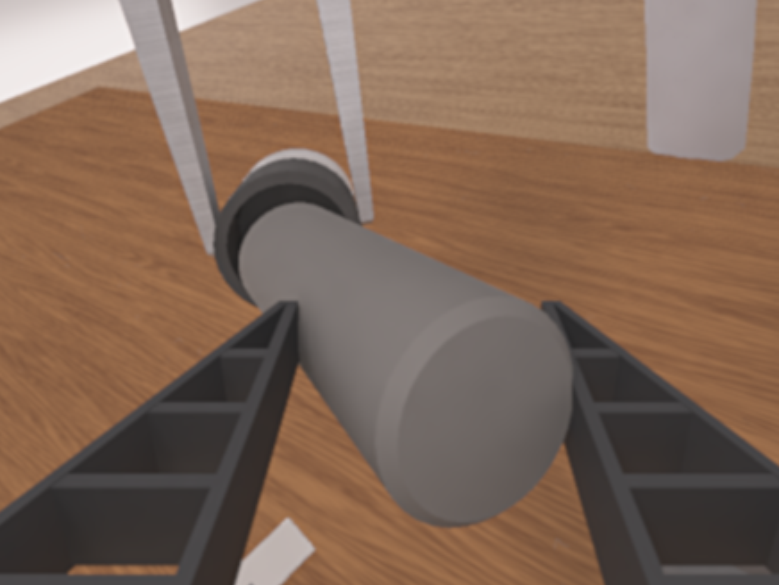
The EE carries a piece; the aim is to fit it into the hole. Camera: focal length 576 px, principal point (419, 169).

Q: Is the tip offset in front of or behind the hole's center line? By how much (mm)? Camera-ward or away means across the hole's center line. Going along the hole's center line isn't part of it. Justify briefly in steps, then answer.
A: Tip at (294, 257), hole at (289, 243)
Gap along the axis ≈ 8.0 mm
Pushed straight in, it lands at (296, 248)
Its miss has a component of 4.2 px away from the viewer
Scale that way ≈ 3.32 px/mm
Offset = 4.2 / 3.32 = 1.3 mm
Final answer: 1.3 mm behind
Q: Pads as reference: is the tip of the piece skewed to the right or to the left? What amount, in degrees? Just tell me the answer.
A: 27 deg left
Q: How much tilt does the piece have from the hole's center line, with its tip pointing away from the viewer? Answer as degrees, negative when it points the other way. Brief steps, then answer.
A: Tip at (294, 257)
50 mm back along its center line: (358, 309)
If it were straight, that would be at (282, 334)
The difference has a component of 29.3 px toward the viewer
At about 4.81 px/mm, that's 29.3 / 4.81 = 6.1 mm
Its rear end leans asin(6.1 / 50) = 7° that way, so its tip points away from the viewer
Final answer: 7
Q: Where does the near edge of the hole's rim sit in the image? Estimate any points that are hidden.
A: (300, 184)
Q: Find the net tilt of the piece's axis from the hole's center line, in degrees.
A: 18
